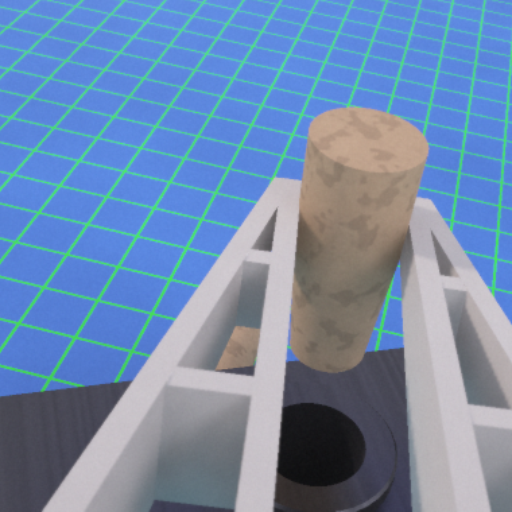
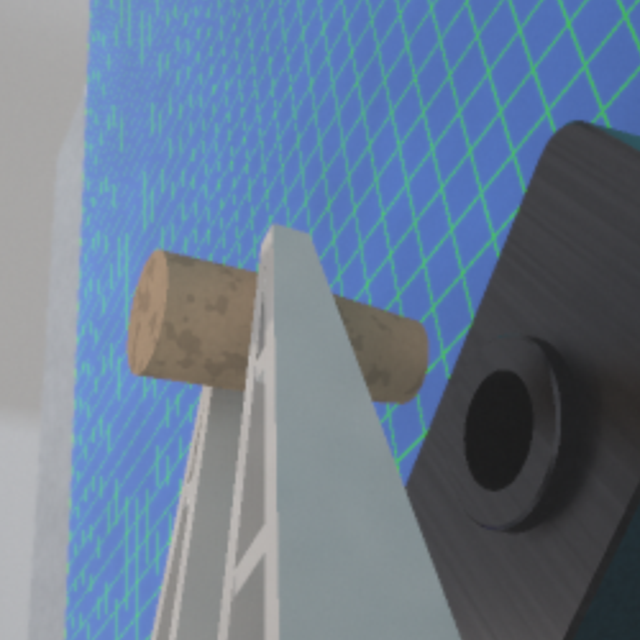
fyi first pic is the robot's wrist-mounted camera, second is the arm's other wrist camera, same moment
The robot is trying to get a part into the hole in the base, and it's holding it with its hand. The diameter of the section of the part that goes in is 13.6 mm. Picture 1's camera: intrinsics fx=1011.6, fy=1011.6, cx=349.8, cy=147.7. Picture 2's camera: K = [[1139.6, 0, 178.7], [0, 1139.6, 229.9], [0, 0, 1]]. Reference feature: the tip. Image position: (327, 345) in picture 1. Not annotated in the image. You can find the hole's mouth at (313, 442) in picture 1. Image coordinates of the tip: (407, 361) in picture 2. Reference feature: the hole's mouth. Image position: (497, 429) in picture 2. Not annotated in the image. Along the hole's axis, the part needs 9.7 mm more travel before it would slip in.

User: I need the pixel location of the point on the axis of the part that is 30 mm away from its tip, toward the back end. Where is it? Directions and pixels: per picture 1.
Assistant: (364, 159)

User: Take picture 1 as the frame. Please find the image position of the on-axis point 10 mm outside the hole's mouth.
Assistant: (324, 388)

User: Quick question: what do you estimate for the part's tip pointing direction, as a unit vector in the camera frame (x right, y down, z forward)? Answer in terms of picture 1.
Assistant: [-0.16, 0.84, 0.52]

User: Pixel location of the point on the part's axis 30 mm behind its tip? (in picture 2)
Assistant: (171, 316)

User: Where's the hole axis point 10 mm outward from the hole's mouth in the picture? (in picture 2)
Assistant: (421, 416)

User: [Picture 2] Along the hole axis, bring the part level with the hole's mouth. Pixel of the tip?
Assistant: (477, 375)

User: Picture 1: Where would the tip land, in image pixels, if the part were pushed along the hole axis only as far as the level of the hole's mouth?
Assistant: (316, 396)

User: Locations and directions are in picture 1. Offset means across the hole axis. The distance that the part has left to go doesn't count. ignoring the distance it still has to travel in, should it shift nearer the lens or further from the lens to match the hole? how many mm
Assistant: nearer the lens, 8.4 mm

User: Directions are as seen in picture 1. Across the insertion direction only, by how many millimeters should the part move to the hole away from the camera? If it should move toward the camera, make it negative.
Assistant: -8.4 mm
